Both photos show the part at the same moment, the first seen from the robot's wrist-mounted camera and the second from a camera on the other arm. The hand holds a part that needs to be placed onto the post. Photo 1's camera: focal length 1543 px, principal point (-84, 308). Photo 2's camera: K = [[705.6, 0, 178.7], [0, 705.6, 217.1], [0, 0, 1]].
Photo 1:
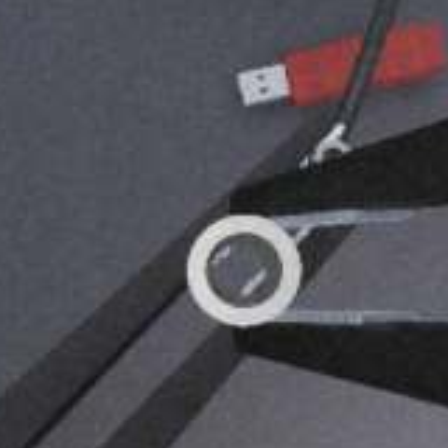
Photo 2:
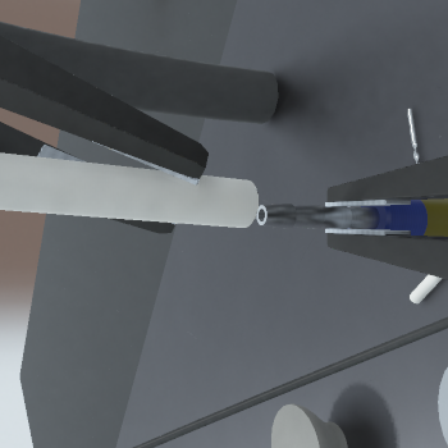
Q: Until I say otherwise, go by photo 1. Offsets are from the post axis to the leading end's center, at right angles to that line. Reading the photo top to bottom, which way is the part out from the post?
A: Toward the bottom

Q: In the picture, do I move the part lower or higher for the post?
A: Move it higher in the picture.

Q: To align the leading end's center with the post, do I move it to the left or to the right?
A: right

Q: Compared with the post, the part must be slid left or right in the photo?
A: Right

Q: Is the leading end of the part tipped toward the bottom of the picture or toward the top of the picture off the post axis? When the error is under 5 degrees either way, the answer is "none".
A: none

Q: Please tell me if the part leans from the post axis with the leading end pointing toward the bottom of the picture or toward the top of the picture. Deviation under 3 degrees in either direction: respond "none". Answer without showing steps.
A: up
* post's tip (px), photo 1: (333, 158)
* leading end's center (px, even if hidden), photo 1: (238, 270)
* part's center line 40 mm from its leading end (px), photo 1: (242, 270)
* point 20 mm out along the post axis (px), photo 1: (348, 127)
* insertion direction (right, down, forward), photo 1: [0.20, 0.04, 0.98]
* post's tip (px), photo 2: (261, 215)
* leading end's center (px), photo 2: (246, 204)
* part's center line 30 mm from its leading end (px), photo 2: (58, 186)
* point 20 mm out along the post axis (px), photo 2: (159, 212)
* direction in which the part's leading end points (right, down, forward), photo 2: [0.89, 0.07, 0.45]
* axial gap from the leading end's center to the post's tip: 12.1 mm
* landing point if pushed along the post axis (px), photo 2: (312, 206)
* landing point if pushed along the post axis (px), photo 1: (237, 278)

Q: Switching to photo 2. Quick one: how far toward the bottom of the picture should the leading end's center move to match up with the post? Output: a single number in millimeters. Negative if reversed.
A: 1.8
